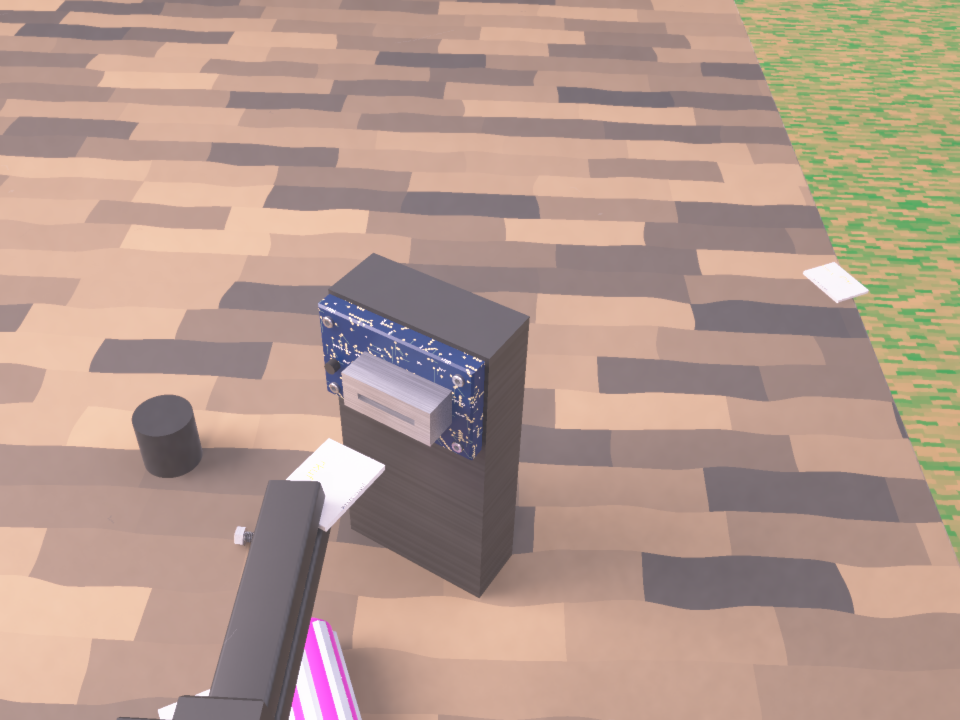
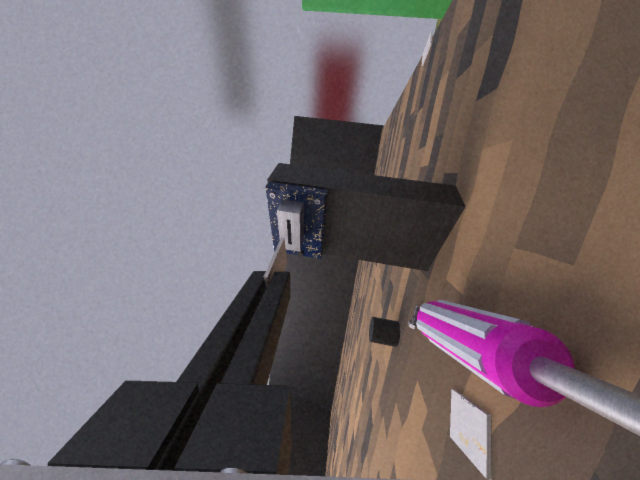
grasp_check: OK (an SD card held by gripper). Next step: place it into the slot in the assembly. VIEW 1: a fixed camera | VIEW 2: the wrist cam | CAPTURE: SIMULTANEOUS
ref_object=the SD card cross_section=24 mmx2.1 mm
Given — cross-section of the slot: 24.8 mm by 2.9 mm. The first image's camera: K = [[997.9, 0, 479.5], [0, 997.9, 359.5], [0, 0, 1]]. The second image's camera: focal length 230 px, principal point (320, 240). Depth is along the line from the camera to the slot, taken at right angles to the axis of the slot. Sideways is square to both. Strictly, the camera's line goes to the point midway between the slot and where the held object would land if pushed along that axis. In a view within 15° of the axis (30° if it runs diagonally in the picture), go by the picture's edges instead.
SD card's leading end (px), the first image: (357, 453)
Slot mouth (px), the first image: (385, 409)
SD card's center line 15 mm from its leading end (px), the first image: (329, 481)
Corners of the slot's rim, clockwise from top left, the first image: (357, 392), (414, 420), (414, 425), (357, 398)
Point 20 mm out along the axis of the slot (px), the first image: (351, 443)
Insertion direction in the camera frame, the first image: [0.53, -0.55, 0.64]
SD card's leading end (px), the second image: (284, 250)
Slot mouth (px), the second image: (289, 232)
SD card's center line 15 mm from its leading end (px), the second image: (277, 267)
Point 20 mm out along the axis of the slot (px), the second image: (281, 251)
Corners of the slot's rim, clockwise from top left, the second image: (286, 219), (290, 219), (291, 244), (288, 244)
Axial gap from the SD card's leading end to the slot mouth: 21 mm
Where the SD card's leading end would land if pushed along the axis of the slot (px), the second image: (292, 230)
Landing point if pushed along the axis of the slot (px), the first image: (392, 417)
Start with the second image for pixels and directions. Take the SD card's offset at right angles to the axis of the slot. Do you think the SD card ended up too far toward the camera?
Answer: Yes
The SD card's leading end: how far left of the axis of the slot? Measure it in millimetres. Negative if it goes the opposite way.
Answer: -2
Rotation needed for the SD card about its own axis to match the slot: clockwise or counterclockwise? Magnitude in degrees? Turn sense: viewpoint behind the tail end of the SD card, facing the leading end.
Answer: Clockwise, 1.7 deg
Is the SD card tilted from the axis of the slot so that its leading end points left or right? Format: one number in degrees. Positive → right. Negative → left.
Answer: 0.0
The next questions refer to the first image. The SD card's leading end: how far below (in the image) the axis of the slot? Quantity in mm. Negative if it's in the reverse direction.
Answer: 4
